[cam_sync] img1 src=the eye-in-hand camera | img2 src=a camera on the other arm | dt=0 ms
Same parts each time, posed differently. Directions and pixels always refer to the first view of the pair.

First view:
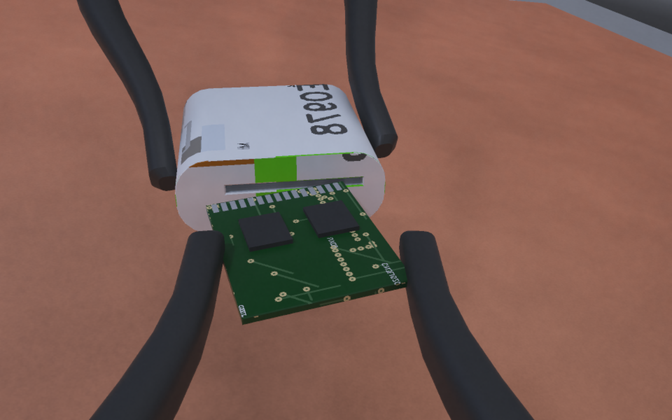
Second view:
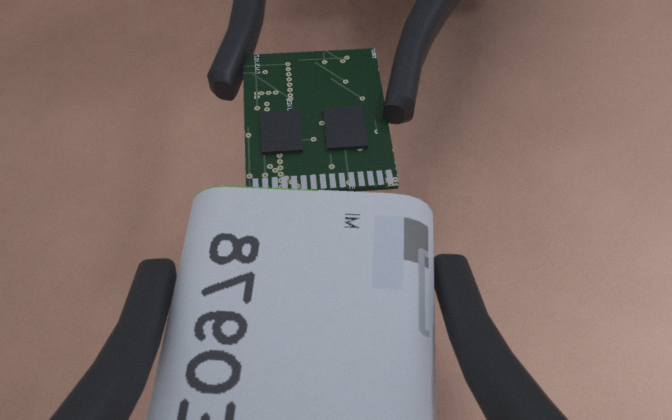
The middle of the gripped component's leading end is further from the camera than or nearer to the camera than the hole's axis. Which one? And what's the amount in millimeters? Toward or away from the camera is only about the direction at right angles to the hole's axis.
0.8 mm nearer

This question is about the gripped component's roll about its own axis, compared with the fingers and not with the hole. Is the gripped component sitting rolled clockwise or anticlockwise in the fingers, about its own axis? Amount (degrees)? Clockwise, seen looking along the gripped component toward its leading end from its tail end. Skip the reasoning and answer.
2.5° anticlockwise

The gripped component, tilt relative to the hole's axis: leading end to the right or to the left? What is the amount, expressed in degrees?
9.1° left
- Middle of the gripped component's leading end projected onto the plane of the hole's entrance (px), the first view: (274, 186)
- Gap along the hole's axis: 4.4 mm

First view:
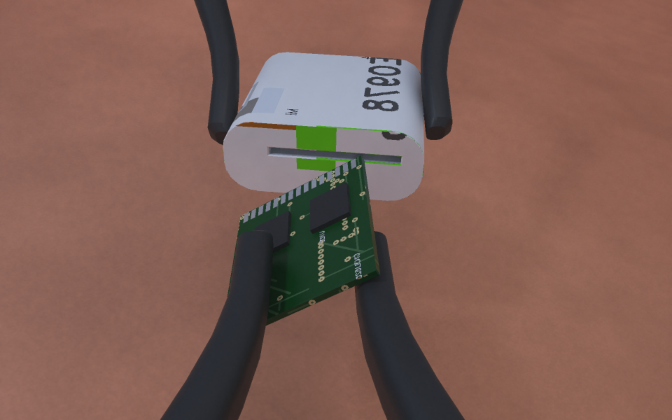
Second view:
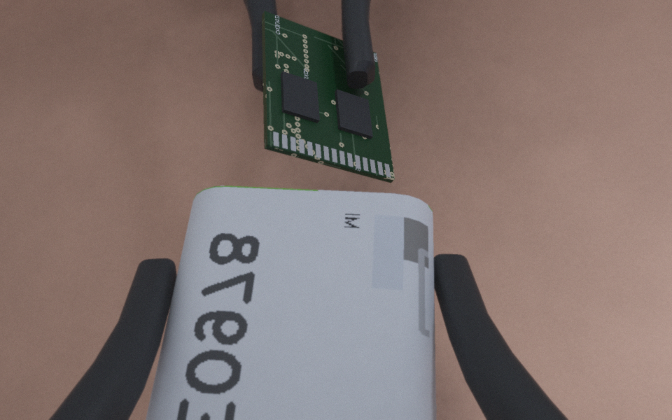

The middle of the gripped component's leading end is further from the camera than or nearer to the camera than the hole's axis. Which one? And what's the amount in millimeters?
3.1 mm further

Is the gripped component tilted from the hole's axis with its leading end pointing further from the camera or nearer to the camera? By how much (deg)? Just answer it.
2.3° further

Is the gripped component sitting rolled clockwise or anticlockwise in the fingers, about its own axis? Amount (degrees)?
30.6° anticlockwise

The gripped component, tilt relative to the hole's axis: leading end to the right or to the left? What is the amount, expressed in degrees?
7.6° left
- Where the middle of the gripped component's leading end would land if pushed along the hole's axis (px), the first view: (308, 160)
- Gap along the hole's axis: 12.7 mm
